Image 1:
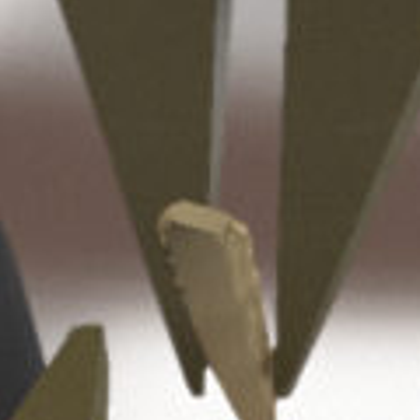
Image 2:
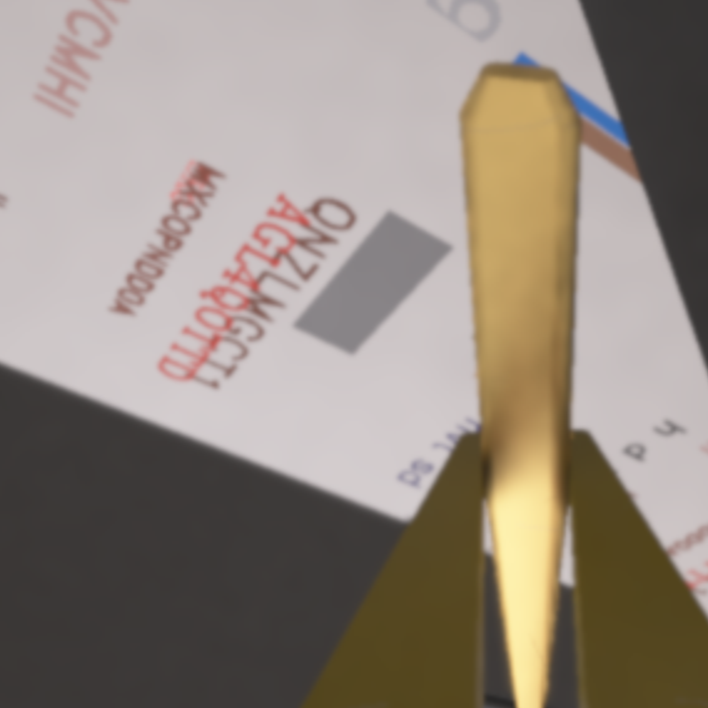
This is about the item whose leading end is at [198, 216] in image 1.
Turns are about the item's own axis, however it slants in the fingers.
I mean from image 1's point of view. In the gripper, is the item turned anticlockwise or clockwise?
clockwise
